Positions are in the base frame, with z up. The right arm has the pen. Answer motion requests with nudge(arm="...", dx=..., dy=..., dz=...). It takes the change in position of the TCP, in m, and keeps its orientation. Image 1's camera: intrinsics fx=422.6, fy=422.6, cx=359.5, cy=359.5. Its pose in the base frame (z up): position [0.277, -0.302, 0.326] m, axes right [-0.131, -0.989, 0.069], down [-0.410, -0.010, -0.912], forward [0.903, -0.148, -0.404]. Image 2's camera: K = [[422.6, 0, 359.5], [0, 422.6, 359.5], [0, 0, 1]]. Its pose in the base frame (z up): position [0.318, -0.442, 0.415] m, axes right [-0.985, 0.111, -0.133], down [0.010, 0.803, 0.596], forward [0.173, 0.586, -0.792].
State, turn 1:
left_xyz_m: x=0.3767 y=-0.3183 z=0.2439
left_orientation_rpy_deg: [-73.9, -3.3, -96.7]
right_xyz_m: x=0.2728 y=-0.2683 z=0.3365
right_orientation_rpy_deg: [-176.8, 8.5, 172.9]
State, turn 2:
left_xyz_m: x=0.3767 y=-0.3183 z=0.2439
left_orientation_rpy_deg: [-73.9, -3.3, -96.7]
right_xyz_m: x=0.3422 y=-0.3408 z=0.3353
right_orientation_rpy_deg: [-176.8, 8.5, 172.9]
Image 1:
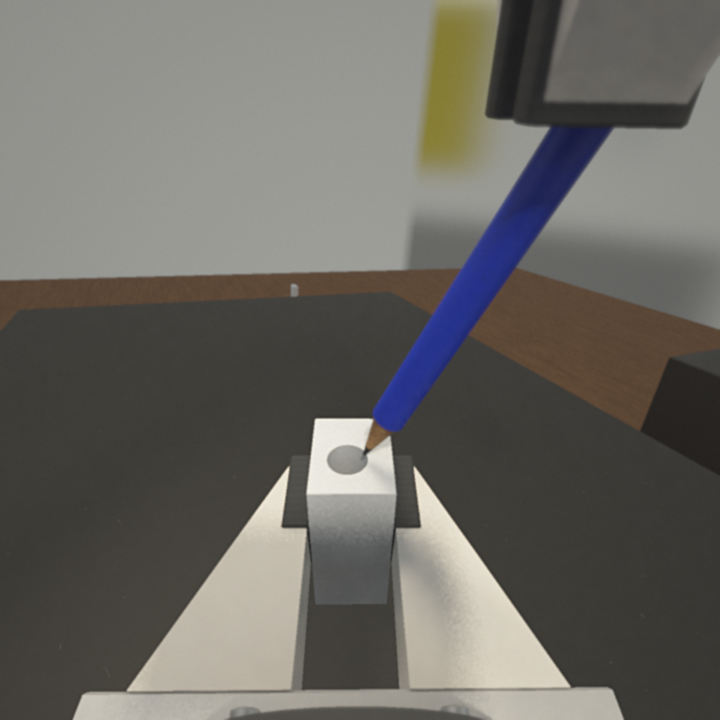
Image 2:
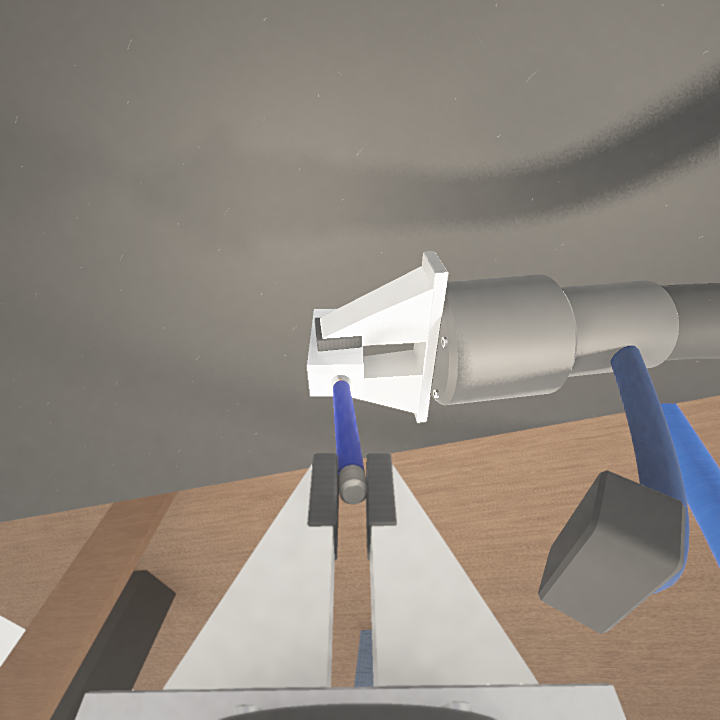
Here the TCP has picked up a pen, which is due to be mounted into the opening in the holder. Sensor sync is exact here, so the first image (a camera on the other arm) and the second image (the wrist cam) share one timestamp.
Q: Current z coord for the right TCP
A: 0.3353 m
